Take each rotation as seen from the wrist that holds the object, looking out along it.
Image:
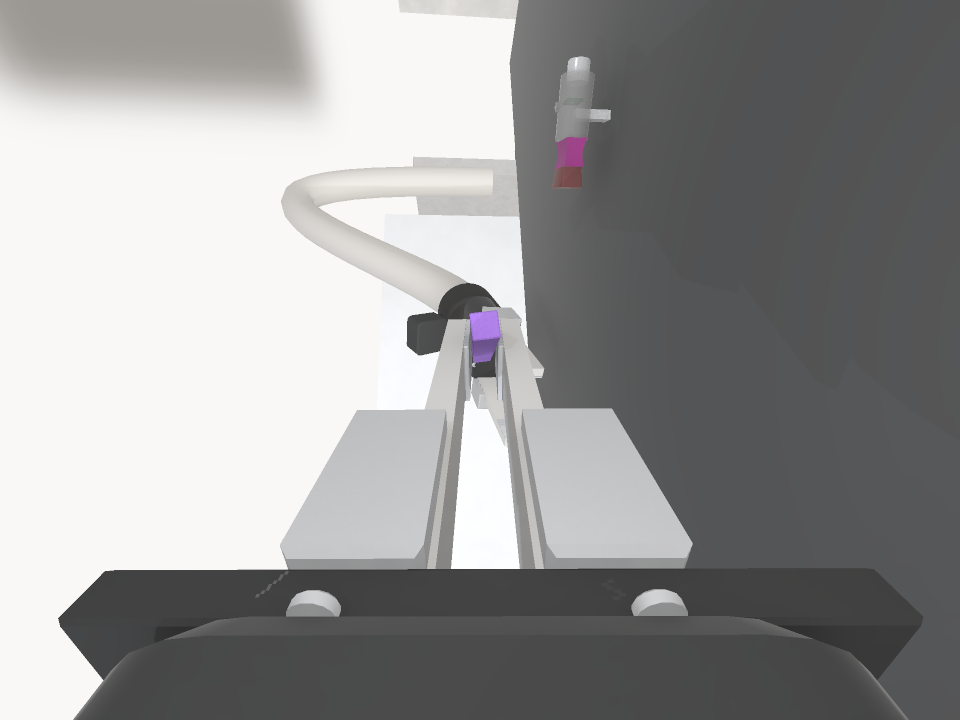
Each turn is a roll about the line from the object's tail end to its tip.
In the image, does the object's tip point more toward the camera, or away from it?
Away

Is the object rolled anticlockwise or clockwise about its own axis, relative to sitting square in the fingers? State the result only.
Anticlockwise

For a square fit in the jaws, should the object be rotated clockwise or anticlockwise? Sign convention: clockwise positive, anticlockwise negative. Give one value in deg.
7
